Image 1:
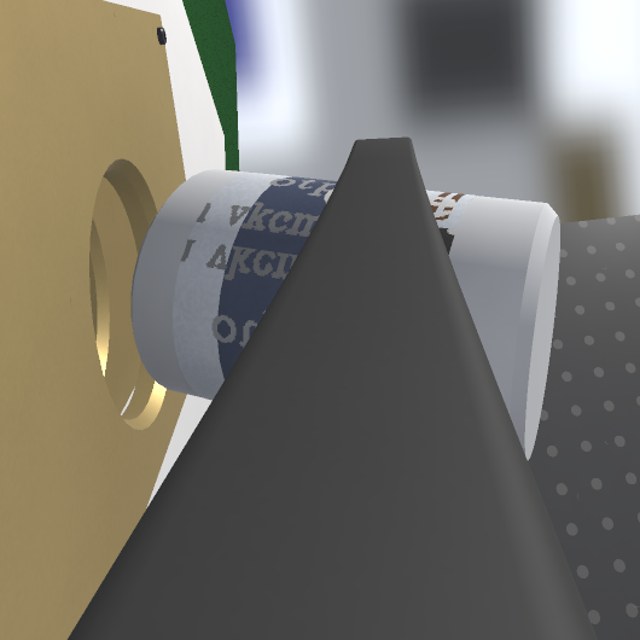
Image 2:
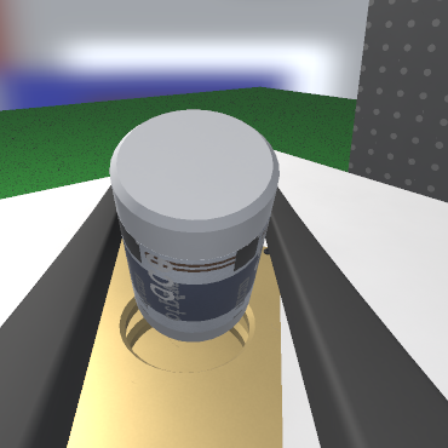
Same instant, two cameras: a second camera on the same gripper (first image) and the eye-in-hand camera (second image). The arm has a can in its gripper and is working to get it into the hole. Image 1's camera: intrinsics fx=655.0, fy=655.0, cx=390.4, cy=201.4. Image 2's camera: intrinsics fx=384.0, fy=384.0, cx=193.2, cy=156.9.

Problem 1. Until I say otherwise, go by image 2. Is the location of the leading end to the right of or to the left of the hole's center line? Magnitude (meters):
Right, 0.0020 m

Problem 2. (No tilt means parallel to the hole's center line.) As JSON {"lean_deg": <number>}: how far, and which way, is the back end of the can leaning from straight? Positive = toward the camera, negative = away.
{"lean_deg": 27.3}

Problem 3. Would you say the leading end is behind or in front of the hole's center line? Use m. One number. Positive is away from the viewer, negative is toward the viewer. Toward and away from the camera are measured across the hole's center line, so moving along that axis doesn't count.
0.0058

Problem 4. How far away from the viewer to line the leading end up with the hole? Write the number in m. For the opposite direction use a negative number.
-0.0058
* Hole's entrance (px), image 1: x=138, y=291
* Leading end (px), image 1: x=200, y=277
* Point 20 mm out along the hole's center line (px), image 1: x=243, y=278
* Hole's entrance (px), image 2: x=187, y=317
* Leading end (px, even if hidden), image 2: x=192, y=284
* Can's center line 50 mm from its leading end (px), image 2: x=194, y=202
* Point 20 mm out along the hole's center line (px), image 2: x=187, y=271
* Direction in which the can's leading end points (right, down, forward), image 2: [-0.01, 0.72, 0.70]
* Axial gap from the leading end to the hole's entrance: 0.0107 m
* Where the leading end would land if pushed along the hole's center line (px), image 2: x=192, y=307
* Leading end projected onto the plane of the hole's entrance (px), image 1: x=146, y=283

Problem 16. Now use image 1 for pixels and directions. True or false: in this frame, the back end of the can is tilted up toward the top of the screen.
False

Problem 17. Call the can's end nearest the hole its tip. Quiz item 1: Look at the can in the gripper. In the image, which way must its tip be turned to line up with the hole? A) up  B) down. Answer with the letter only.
B

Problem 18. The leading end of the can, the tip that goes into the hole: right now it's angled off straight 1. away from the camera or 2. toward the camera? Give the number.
1

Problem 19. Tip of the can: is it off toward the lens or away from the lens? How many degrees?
Away from the lens, 23.8°
